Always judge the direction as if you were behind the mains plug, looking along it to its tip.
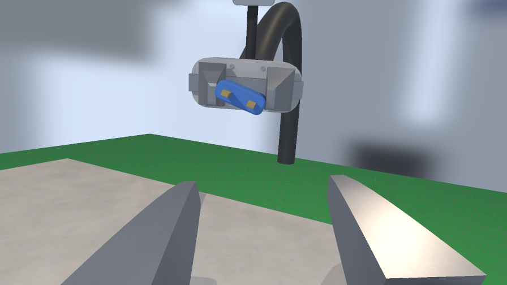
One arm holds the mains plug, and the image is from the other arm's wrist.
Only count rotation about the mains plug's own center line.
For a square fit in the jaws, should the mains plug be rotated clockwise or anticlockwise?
Clockwise
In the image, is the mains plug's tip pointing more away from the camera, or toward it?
Toward
